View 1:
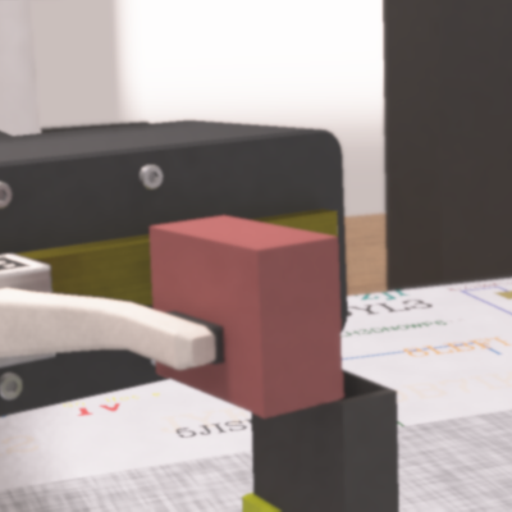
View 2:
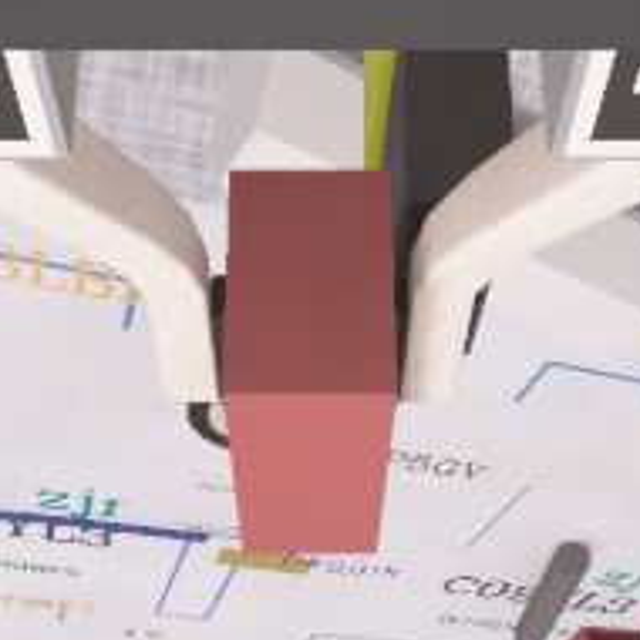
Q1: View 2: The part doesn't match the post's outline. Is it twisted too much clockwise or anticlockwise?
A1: anticlockwise

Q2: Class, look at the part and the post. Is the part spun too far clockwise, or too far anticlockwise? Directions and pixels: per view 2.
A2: anticlockwise

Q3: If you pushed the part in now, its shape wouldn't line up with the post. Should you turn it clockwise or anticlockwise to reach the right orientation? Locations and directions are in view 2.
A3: Turn it clockwise.

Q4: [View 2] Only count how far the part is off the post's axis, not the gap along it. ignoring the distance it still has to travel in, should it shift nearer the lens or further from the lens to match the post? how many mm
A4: further from the lens, 2.3 mm

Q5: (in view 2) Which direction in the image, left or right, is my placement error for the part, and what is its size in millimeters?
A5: Left, 14.1 mm

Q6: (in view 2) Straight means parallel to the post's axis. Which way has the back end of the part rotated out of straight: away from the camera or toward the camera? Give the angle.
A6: Toward the camera, 2°
